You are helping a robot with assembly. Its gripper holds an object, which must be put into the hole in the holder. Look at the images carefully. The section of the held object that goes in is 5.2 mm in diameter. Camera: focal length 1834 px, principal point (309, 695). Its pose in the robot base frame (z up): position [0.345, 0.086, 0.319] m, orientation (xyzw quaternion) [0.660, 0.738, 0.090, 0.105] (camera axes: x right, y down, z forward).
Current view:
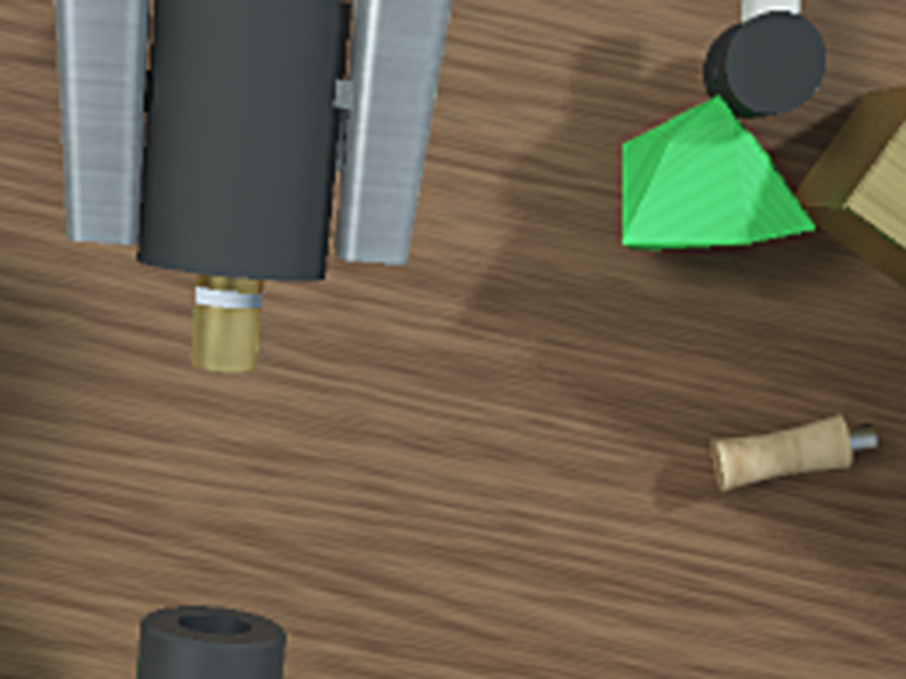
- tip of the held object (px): (223, 367)
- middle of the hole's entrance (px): (214, 624)
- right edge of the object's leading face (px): (256, 370)
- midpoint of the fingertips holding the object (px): (238, 244)
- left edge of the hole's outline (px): (178, 620)
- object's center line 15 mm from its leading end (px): (239, 172)
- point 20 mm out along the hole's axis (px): (237, 382)
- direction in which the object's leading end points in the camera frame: [-0.10, 0.95, 0.30]
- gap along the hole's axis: 21.0 mm
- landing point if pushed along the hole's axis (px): (200, 623)
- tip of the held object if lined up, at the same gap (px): (238, 369)
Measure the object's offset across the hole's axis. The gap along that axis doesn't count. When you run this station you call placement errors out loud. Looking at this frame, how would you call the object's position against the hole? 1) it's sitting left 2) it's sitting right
1
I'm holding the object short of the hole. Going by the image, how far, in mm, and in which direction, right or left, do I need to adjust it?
1.2 mm, right
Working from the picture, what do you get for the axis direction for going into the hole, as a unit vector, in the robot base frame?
[1.00, 0.00, -0.02]
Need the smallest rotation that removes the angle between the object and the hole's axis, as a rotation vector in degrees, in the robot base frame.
[0, 0, -1]
